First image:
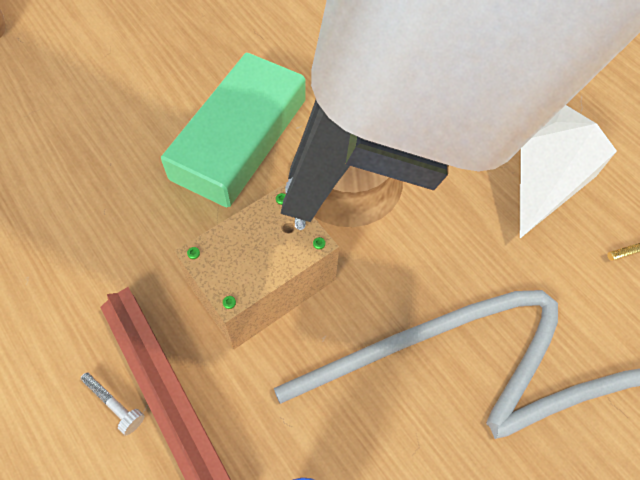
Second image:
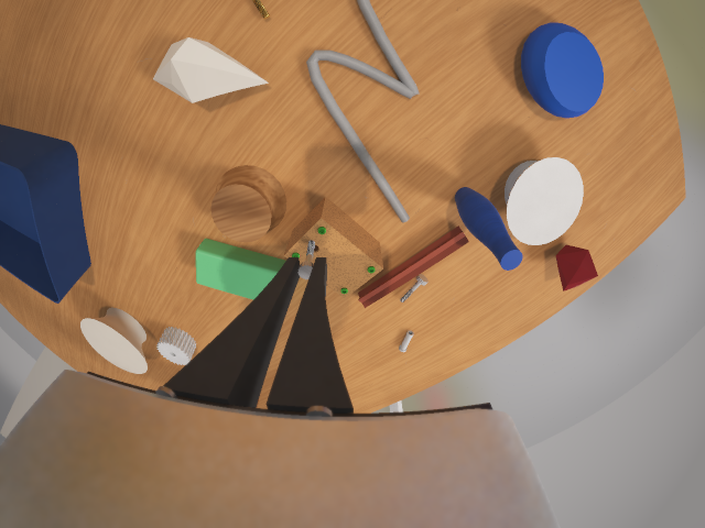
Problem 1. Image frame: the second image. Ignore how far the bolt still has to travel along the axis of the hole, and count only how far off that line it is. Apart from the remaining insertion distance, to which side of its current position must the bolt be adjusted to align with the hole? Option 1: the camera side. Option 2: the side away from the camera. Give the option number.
2
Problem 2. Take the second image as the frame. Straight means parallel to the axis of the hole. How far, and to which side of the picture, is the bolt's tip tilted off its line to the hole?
2° to the left
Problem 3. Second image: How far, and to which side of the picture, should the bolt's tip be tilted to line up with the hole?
2° to the right
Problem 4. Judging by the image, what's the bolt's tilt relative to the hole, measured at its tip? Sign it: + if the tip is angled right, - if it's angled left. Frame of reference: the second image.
-2°
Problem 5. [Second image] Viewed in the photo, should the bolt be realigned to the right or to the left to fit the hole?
Right
